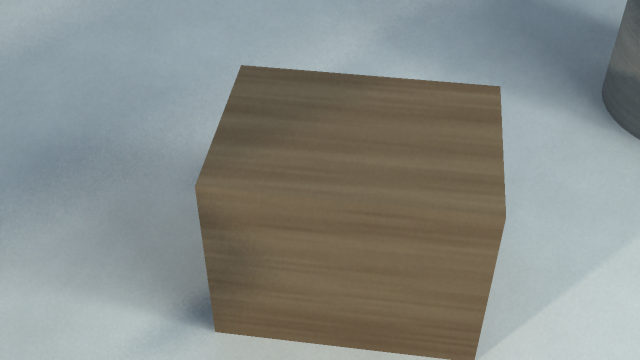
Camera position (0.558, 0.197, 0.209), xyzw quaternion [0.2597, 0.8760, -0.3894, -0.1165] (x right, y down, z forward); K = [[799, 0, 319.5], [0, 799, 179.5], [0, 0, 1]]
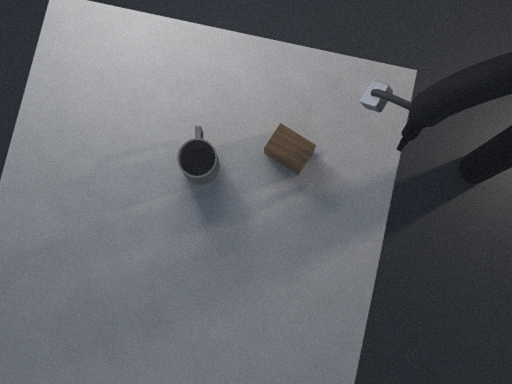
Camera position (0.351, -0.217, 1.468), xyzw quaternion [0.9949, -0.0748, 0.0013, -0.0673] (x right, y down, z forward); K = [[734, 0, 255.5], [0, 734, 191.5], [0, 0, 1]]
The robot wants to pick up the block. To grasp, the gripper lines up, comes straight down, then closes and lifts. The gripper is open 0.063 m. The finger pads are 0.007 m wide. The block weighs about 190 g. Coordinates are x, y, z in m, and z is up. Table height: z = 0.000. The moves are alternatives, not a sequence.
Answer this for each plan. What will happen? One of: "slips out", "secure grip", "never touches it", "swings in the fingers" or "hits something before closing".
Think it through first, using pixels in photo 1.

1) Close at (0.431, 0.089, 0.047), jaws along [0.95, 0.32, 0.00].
Open fingertips: (423, 294) and (534, 170)
Their height above the table: 0.047 m
Way in: clear.
The fingers overlap it by 0.017 m from their tips.
They meet a corner or a slope.
That's too steep for friction to hold.
Answer: slips out

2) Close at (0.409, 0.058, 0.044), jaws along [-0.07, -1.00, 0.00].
Open fingertips: (414, 99) and (533, 209)
Their height above the table: 0.044 m
Way in: clear.
The fingers overlap it by 0.020 m from their tips.
They meet a corner or a slope.
That's too steep for friction to hold.
Answer: slips out
